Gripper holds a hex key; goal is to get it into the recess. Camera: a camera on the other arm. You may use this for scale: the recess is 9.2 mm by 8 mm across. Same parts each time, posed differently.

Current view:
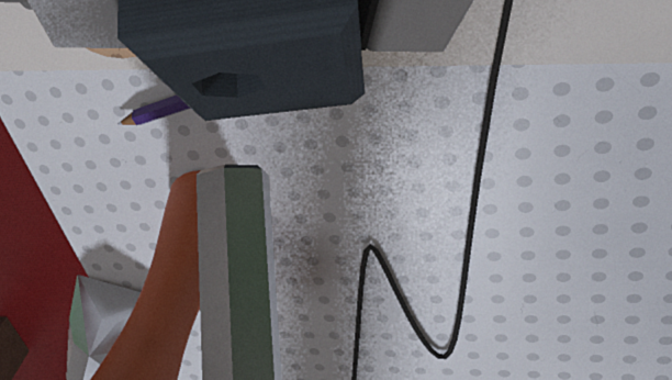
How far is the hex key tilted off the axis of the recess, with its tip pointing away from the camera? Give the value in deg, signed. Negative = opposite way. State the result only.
0
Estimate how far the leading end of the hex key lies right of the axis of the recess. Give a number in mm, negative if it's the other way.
0.0

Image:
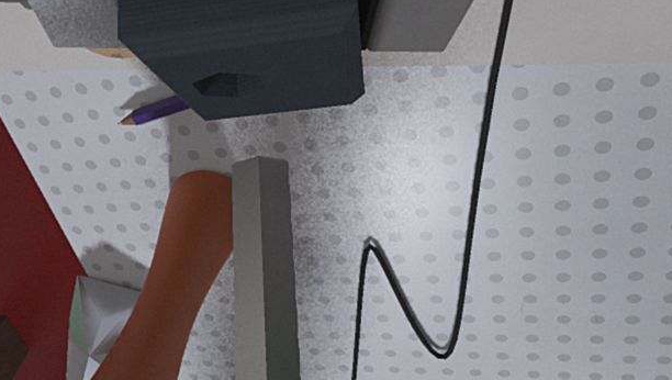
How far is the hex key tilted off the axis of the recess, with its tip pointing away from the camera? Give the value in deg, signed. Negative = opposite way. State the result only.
6
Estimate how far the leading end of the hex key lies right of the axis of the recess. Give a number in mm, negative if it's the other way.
3.5

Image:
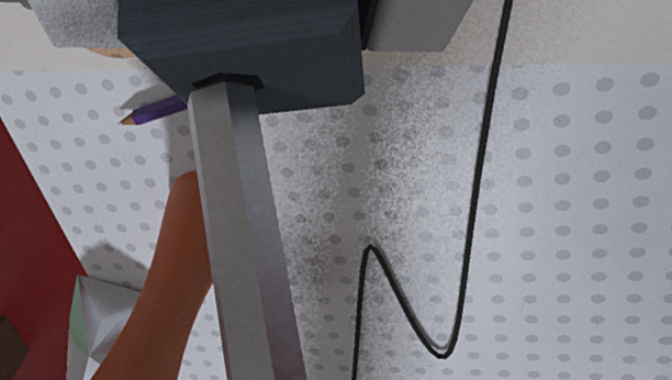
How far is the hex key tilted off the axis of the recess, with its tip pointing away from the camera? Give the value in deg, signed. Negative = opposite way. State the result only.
2
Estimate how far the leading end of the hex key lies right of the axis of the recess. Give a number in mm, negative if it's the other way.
-1.2

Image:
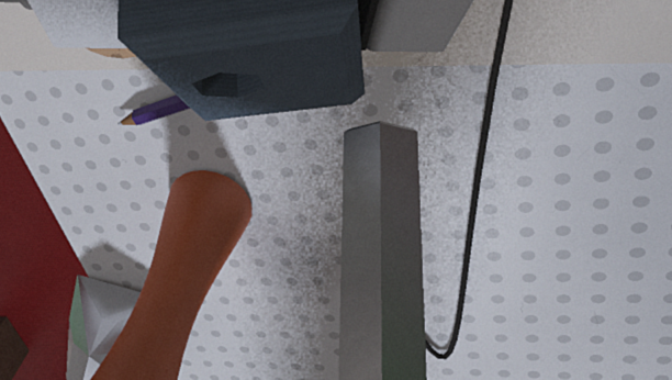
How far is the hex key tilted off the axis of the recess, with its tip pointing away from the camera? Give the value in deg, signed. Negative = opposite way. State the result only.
9
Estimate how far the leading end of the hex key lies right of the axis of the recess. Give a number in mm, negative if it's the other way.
16.5

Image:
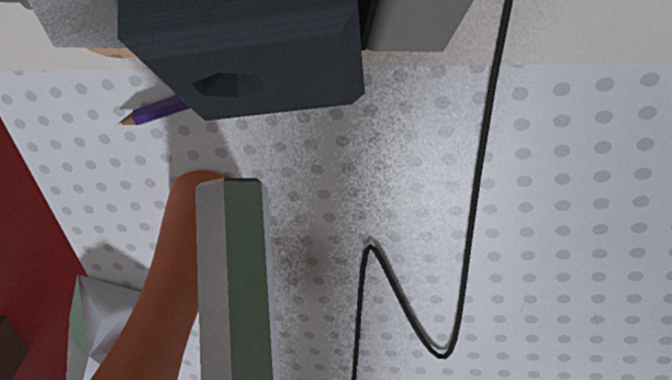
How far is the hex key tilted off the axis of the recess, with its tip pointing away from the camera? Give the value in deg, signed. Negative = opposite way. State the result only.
0
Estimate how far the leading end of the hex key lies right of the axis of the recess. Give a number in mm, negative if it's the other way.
-0.2

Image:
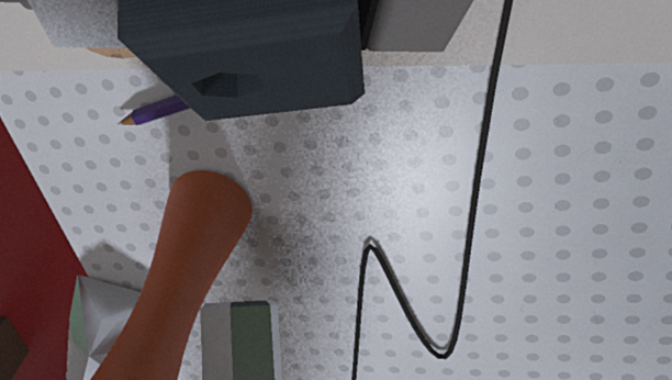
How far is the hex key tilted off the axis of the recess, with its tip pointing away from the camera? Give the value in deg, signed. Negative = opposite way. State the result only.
0
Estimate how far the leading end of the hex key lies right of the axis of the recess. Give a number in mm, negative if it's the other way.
0.0

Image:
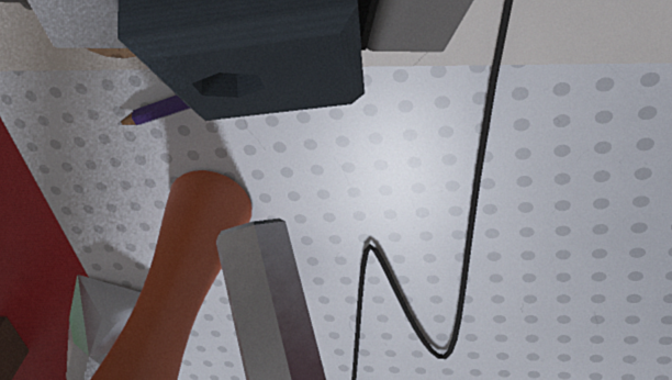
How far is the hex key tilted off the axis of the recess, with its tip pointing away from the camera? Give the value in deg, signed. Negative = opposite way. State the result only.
2
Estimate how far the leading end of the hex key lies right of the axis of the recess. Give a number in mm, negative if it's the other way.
1.5

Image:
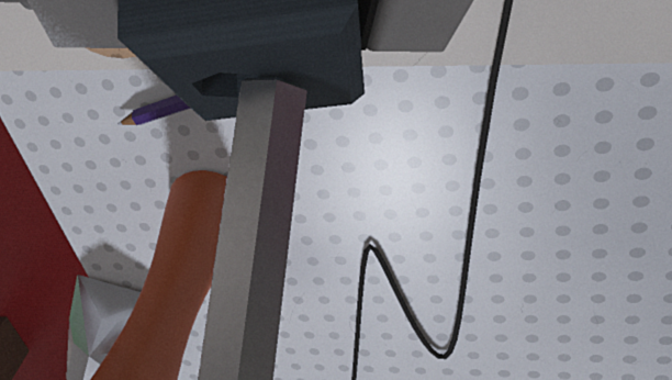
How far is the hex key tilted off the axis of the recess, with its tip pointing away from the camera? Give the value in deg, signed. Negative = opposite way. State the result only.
-2
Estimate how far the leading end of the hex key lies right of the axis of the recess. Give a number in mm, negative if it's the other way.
5.2
